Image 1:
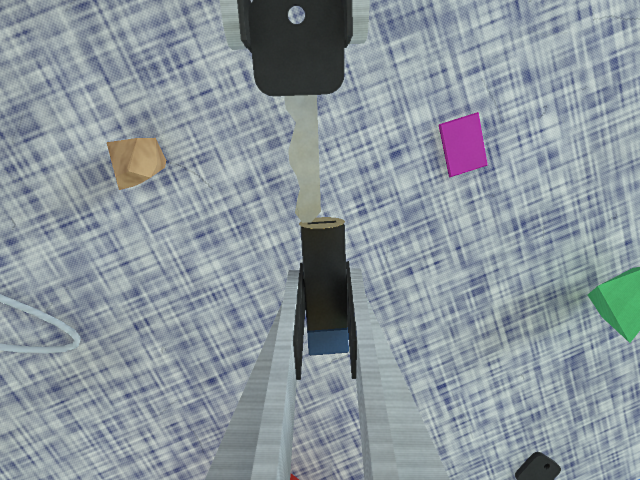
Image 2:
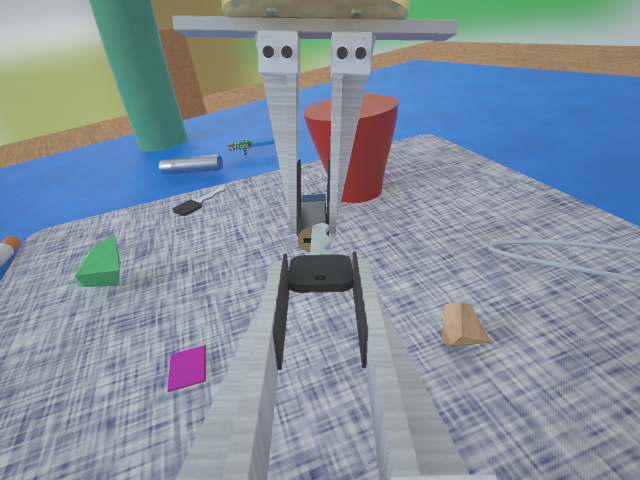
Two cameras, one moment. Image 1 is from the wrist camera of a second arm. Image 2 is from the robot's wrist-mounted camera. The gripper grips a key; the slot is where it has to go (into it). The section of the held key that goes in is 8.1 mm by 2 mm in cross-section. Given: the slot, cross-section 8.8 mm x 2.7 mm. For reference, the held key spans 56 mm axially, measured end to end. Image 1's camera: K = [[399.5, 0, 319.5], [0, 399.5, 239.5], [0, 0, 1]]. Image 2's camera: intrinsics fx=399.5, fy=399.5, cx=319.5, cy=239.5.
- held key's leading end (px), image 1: (306, 221)
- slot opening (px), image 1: (321, 222)
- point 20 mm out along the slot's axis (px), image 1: (318, 156)
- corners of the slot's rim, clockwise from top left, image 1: (307, 222), (335, 220), (336, 222), (307, 224)
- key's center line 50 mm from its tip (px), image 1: (296, 20)
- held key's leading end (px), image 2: (321, 225)
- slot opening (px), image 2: (312, 240)
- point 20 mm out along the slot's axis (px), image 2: (312, 264)
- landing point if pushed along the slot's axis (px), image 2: (321, 222)
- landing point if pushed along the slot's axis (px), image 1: (307, 231)

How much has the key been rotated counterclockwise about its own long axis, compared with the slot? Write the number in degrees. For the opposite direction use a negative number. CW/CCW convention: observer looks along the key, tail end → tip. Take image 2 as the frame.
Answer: -2

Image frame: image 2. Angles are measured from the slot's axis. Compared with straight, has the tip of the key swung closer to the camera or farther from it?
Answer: farther

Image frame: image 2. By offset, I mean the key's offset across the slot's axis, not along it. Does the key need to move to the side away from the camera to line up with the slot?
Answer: Yes

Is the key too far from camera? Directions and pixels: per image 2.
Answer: No

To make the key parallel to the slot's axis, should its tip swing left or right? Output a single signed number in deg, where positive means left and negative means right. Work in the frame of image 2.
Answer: +1

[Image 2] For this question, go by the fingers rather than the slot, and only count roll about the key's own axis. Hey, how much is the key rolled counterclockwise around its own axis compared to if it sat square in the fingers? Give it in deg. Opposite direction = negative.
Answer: 0

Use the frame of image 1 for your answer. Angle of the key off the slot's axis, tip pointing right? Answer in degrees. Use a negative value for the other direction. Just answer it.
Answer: -1
